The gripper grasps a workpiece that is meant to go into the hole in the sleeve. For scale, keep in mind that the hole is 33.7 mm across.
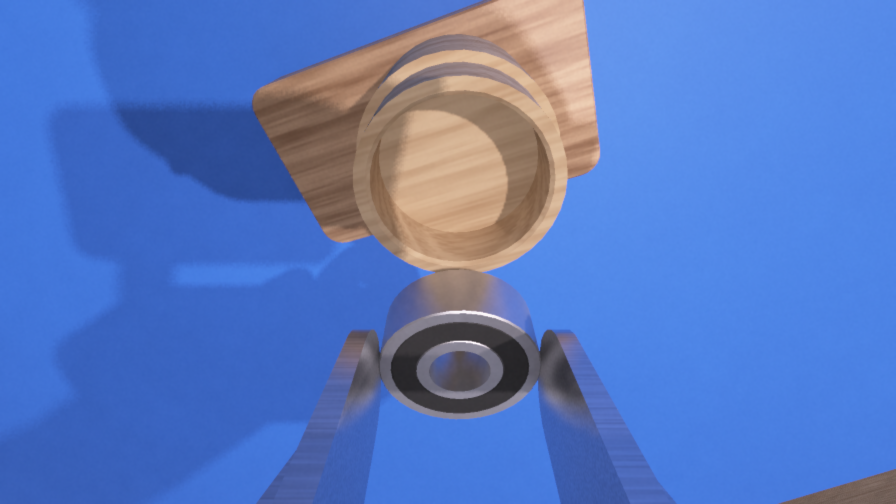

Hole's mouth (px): [459, 190]
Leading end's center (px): [458, 327]
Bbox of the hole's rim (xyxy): [369, 95, 550, 263]
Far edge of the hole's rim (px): [462, 263]
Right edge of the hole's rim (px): [550, 186]
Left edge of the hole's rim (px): [370, 194]
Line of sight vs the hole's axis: 25°
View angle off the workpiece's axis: 45°
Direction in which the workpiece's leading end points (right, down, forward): [0.00, -0.56, 0.83]
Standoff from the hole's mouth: 0.0021 m
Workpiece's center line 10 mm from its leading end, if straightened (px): [459, 361]
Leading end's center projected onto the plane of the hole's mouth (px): [458, 320]
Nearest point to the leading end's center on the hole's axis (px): [460, 195]
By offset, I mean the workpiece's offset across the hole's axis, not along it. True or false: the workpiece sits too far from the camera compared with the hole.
True
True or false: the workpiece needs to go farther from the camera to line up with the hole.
False
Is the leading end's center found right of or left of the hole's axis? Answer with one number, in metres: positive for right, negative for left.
-0.0014
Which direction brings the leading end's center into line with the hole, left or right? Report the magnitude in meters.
Right, 0.0014 m
